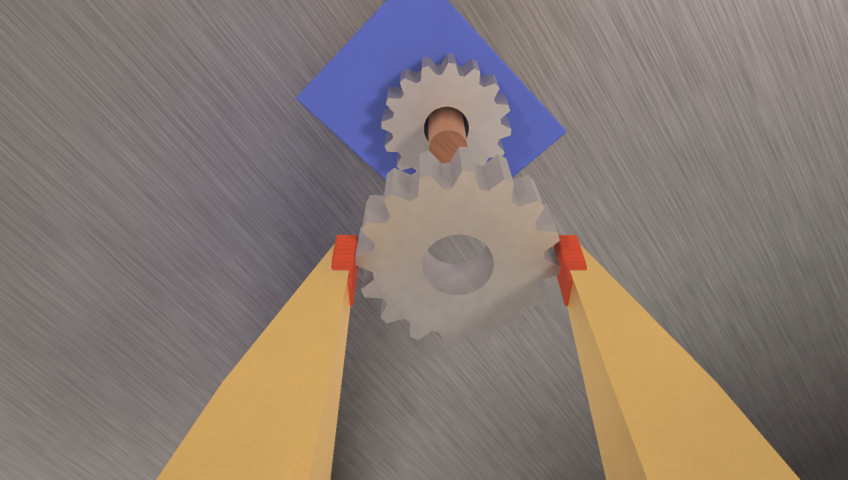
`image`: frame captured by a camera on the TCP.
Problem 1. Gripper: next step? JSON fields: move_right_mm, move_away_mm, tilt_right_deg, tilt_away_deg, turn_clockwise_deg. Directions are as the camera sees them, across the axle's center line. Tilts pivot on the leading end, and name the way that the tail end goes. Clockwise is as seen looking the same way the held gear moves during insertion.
{"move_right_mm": 0.2, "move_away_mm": 1.3, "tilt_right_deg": 0, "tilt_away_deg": 0, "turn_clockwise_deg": 0}
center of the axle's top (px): (448, 148)
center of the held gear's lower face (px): (455, 235)
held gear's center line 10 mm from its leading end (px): (457, 255)
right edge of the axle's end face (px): (467, 146)
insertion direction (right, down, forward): [0.00, -0.50, 0.87]
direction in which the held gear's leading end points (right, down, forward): [0.00, -0.50, 0.87]
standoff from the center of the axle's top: 65 mm
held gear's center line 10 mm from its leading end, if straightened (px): (457, 255)
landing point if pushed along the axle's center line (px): (447, 145)
